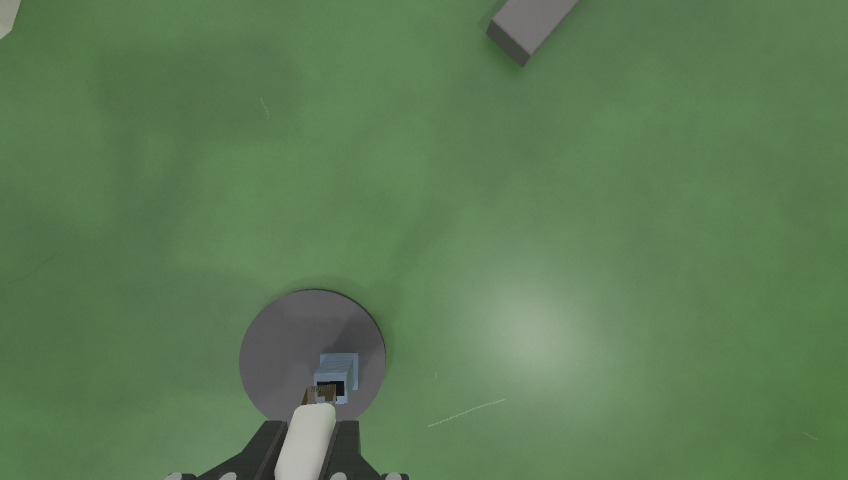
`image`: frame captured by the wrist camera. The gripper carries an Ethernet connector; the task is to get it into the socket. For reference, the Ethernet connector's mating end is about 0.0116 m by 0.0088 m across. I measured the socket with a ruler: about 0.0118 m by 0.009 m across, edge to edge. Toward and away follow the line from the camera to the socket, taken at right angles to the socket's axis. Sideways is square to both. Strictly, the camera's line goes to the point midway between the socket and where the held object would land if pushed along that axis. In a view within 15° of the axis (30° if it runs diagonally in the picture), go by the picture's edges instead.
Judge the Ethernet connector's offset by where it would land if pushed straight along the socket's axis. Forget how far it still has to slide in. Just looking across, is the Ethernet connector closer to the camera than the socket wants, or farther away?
closer

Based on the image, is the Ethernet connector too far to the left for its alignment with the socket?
Yes

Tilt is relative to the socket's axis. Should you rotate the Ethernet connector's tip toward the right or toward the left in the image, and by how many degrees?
Toward the right, 10°

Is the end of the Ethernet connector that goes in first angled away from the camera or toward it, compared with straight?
toward
